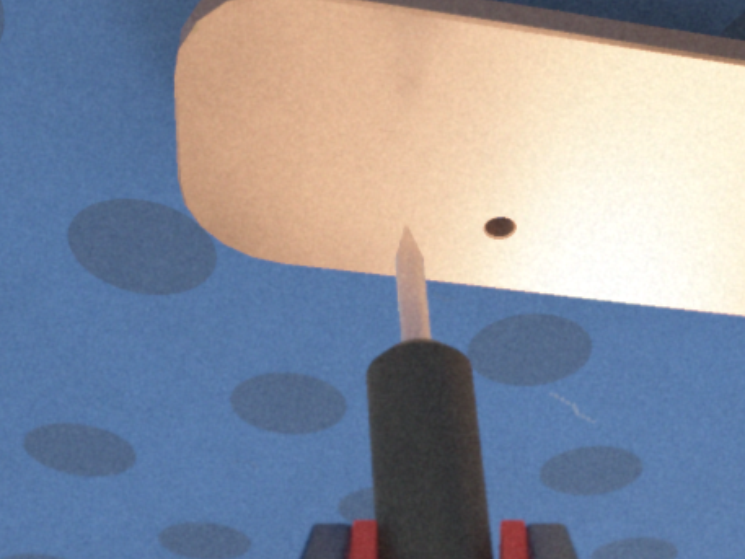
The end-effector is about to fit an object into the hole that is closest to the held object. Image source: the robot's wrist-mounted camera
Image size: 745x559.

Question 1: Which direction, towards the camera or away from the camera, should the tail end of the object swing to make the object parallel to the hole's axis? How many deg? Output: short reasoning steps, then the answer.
If it were straight, the object would be seen about 49° from end-on
It's seen about 47° from end-on
Its tail end leans 49 - 47 = 2° towards the camera, so its tip points away from the camera
=> Away, 2 deg
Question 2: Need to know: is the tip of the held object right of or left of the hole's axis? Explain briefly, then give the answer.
Tip at (406, 226), hole at (499, 228)
Gap along the axis ≈ 9.4 mm
Pushed straight in, it lands at (406, 164)
Its miss has a component of 92.0 px left
Scale that way ≈ 8.02 px/mm
Offset = 92.0 / 8.02 = 11.5 mm
=> Left
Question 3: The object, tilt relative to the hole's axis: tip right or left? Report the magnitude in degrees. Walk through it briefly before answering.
Tip at (406, 226)
30 mm back along its center line: (425, 447)
If it were straight, that would be at (406, 452)
The difference has a component of 19.4 px right
At about 9.55 px/mm, that's 19.4 / 9.55 = 2.0 mm
Its tail end leans asin(2.0 / 30) = 4° that way, so its tip points left
=> Left, 4 deg
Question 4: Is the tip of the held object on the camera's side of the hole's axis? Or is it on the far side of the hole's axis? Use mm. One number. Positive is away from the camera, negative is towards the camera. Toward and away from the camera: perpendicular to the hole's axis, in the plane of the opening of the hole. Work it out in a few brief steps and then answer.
Tip at (406, 226), hole at (499, 228)
Gap along the axis ≈ 9.4 mm
Pushed straight in, it lands at (406, 164)
Its miss has a component of 66.3 px towards the camera
Scale that way ≈ 5.7 px/mm
Offset = 66.3 / 5.7 = 11.6 mm
=> -11.6
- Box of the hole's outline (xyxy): [485, 218, 514, 238]
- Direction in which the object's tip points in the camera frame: [-0.08, -0.90, 0.43]
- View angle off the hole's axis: 49 deg
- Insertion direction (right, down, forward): [-0.01, -0.91, 0.41]
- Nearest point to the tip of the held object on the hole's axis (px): (502, 287)
